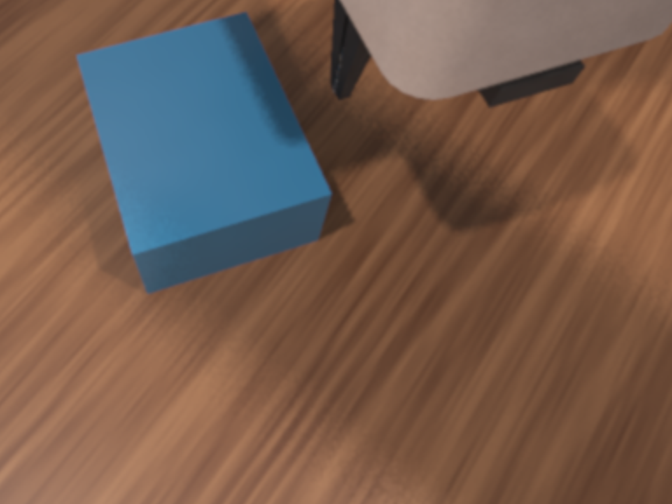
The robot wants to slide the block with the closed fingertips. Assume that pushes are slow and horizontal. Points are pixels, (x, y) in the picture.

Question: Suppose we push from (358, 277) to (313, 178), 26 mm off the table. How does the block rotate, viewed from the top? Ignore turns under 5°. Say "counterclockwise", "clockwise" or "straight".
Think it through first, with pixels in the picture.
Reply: In the picture, it goes mostly up.
The center of mass is at (198, 148). Projected to the push's height, it's at (196, 130).
The push's line passes right of the center of mass.
Pushing up, right of the center of mass, turns it counterclockwise.
Answer: counterclockwise
